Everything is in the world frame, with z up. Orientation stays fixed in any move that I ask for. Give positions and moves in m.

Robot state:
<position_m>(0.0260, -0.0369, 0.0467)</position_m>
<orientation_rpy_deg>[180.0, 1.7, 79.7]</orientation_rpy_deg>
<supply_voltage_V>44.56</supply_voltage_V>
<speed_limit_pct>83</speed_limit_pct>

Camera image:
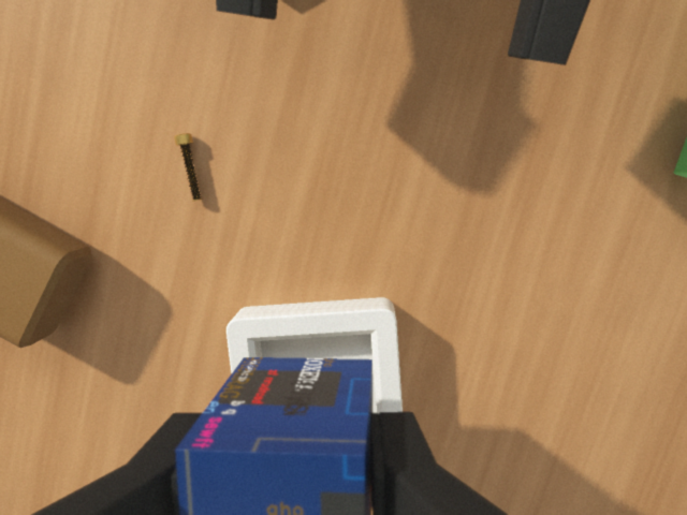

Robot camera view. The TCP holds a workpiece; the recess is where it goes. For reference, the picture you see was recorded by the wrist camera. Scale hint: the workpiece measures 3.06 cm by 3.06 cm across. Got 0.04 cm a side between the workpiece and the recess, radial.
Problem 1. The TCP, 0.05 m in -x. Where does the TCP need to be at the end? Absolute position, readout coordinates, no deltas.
(-0.0240, -0.0369, 0.0467)
